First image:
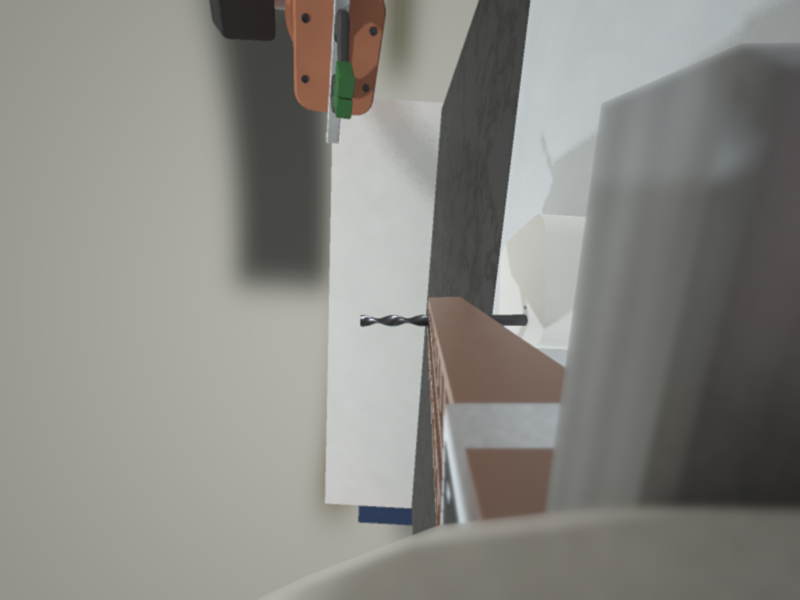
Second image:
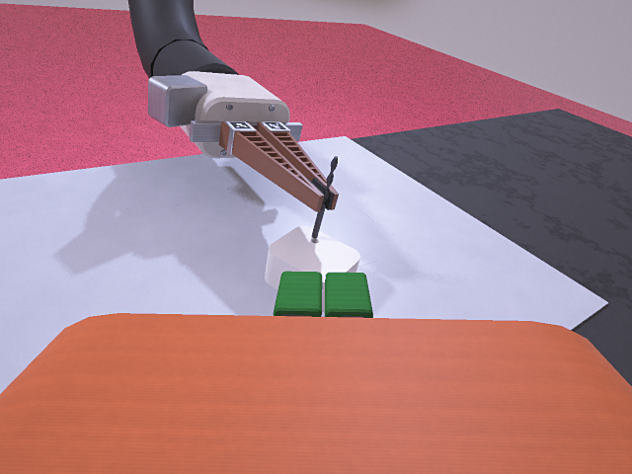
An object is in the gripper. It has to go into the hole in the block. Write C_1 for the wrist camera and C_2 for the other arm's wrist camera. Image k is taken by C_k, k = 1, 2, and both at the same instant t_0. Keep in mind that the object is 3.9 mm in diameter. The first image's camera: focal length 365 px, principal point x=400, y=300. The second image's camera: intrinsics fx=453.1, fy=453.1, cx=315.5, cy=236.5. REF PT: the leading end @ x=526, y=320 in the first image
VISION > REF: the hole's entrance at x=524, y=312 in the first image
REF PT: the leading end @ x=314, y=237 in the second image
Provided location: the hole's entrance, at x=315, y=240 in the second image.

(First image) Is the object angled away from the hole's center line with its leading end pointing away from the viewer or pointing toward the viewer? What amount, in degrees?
1° toward
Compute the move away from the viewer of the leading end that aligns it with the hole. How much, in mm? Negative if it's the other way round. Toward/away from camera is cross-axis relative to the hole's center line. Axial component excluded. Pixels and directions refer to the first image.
+3
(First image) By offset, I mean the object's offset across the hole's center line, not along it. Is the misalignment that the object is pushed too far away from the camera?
No
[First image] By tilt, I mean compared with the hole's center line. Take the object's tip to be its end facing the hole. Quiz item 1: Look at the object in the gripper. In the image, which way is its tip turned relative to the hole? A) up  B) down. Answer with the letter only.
A
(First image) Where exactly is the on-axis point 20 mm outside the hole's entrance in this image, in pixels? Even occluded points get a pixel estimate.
x=465, y=309
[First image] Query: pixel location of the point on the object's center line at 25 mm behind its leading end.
x=450, y=320
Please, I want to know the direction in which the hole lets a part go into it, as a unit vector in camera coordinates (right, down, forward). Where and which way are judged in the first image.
[1.00, 0.06, 0.01]
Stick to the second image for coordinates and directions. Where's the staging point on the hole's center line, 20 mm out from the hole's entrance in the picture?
x=320, y=213
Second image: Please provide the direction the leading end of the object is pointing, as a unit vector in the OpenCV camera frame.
[-0.22, 0.83, 0.51]
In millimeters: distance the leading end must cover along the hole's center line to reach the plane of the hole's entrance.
0 mm
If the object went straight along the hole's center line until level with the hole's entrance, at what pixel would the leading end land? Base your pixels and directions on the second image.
x=314, y=237
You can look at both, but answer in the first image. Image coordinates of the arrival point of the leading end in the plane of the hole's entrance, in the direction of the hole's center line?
x=526, y=320
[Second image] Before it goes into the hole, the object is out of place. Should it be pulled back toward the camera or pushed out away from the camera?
Pulled back
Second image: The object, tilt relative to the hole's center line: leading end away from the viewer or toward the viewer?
toward
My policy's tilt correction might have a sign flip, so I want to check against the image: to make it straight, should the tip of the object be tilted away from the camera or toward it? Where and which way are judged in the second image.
The tip should be tilted away from the camera.
